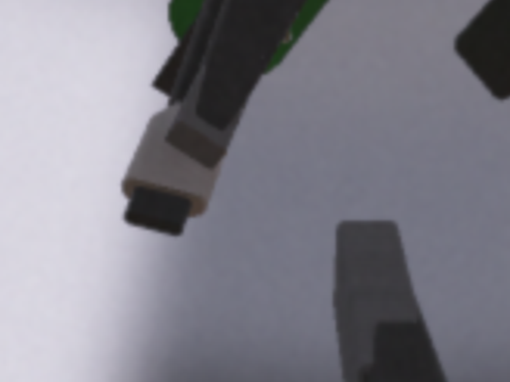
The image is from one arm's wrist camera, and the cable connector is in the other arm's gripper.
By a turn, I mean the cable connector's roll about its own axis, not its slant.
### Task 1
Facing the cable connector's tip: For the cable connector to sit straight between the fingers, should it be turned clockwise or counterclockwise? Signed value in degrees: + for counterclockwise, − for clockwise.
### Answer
-22
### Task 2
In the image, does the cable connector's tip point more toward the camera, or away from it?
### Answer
Toward
